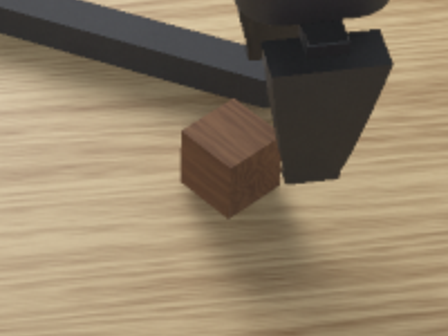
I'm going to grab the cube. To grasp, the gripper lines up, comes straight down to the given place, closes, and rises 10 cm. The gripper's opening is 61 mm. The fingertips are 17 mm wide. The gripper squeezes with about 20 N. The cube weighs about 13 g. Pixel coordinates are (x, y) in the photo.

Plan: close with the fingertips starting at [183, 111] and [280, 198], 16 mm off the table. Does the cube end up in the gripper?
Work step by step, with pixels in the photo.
Way in: clear.
The fingers overlap it by 12 mm from their tips.
Width at the pads: 29 mm
Once gripped, the pads press on it head-on.
Weight: about 13 g
Center of mass: [231, 158], 0 mm horizontally from the middle of where it's gripped
The pads can hold that.
Answer: Yes.
